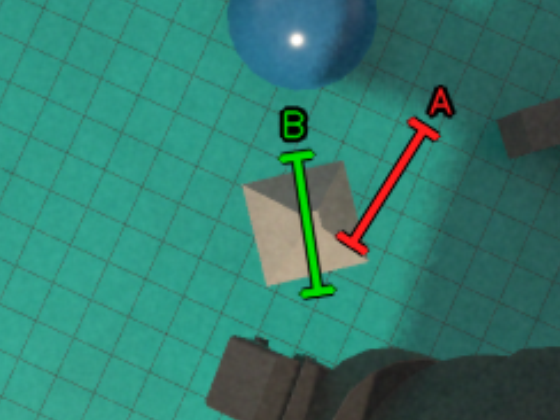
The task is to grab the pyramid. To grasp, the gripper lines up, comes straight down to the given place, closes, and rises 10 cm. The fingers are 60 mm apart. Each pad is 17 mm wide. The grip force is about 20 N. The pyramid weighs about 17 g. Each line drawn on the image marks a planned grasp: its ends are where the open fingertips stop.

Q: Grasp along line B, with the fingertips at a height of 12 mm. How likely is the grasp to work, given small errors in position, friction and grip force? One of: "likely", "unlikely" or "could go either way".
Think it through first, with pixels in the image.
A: Open fingertips: (296, 156) and (317, 291)
Way in: clear.
The fingers overlap it by 10 mm from their tips.
They meet a corner or a slope.
That's too steep for friction to hold.
Answer: unlikely
